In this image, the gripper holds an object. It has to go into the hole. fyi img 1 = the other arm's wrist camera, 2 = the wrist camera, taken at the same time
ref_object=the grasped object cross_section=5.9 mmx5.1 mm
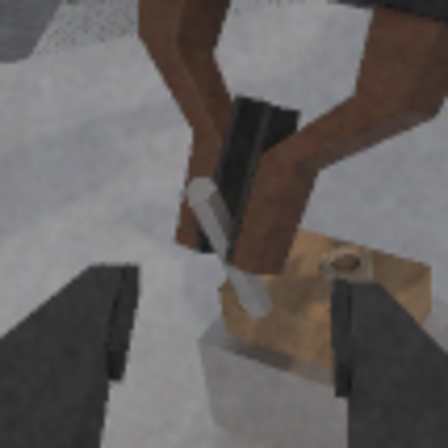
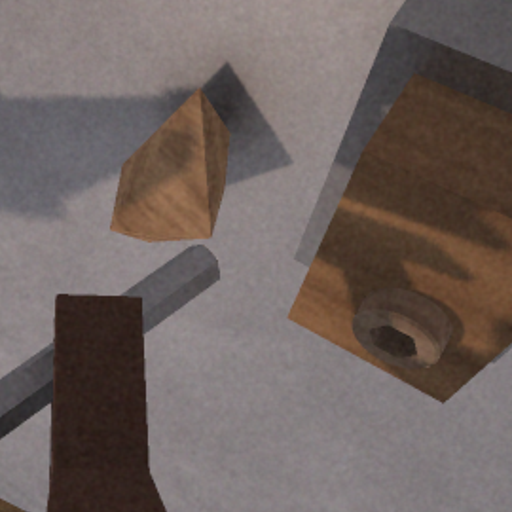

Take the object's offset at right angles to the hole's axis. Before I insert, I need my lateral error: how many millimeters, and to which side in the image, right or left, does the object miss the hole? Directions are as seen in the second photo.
25 mm, left
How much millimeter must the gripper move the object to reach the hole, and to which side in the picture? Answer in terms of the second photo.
25 mm to the right
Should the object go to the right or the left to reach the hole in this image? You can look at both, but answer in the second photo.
The right
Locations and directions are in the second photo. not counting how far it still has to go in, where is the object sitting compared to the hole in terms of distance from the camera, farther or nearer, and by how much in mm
nearer, 4 mm
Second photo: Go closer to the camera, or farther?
Farther.
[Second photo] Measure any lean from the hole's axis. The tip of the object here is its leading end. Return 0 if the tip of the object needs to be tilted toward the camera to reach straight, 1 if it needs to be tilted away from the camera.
0
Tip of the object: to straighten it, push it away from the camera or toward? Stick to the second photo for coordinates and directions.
Toward
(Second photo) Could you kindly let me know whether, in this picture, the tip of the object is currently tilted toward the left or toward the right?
The tip is tilted toward the right.
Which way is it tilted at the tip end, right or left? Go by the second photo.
right
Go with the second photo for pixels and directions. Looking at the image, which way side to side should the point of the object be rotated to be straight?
Left
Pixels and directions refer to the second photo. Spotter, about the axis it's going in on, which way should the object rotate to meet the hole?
Counterclockwise
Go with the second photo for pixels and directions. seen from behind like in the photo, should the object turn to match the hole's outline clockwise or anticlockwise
anticlockwise
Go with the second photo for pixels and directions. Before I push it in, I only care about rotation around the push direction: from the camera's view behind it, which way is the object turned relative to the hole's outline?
Clockwise
